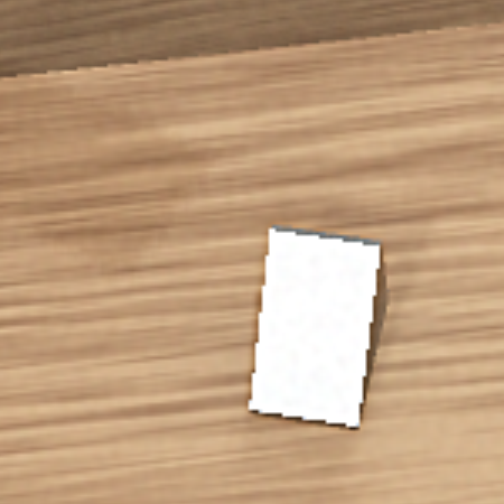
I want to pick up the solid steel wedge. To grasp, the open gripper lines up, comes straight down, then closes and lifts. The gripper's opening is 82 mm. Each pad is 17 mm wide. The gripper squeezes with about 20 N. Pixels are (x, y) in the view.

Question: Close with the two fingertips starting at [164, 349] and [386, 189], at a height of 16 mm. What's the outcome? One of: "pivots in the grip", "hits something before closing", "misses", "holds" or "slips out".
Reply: slips out
